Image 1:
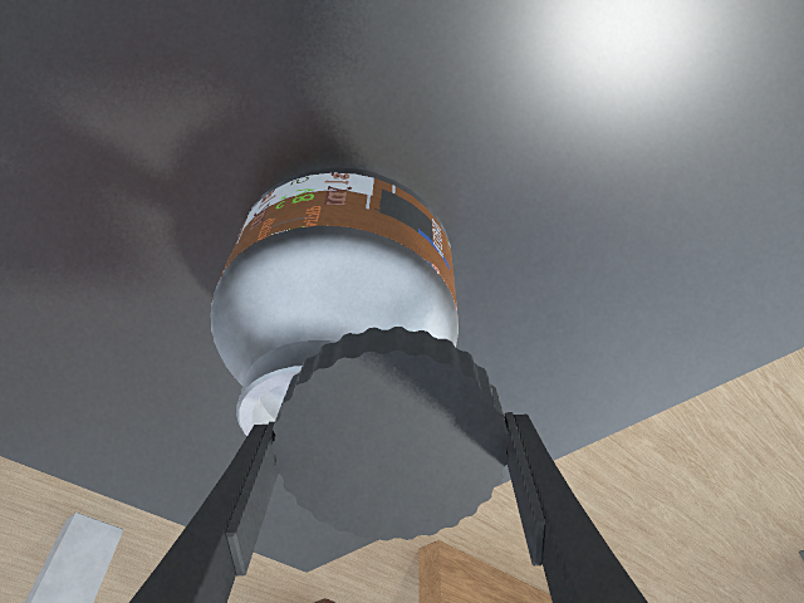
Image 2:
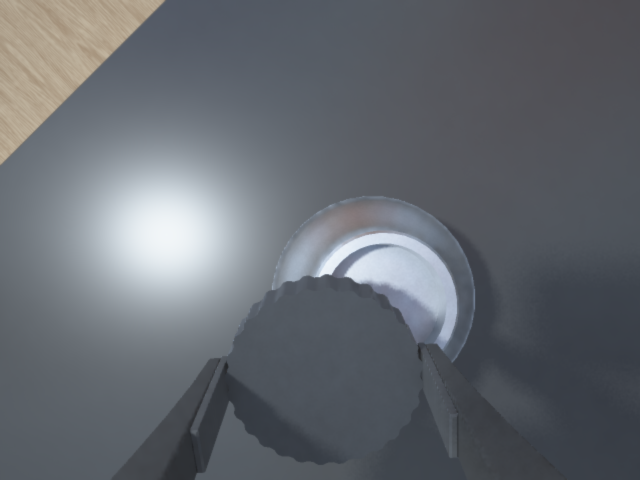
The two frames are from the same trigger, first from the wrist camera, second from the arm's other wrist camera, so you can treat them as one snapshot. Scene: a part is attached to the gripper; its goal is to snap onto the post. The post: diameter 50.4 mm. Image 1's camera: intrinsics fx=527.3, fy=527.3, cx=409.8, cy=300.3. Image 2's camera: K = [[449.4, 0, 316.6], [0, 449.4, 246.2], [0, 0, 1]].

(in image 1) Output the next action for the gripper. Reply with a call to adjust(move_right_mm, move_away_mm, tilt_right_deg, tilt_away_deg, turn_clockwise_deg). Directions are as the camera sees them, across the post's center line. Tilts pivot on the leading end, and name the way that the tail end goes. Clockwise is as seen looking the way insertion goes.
adjust(-18.9, 18.2, 2, 17, 0)
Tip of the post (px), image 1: (323, 425)
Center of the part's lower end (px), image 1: (392, 424)
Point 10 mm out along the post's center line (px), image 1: (318, 455)
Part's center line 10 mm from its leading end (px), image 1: (391, 449)
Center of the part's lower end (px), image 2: (323, 360)
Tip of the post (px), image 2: (384, 304)
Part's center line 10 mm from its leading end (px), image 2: (324, 378)
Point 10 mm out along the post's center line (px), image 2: (389, 307)
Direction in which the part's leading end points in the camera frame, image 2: [0.01, -0.26, 0.97]
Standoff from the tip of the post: 10.9 mm
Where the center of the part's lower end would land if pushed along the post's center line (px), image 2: (323, 353)
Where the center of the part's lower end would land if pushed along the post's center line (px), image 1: (393, 391)
